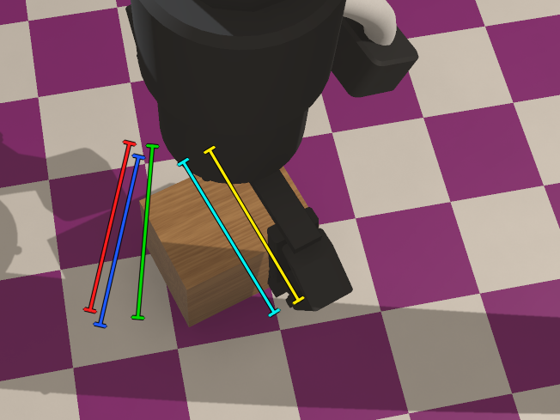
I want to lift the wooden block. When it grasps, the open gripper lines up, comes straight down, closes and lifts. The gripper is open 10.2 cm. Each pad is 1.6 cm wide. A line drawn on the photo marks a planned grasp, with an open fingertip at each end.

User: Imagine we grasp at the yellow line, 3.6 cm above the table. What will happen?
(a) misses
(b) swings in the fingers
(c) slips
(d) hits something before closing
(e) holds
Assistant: e
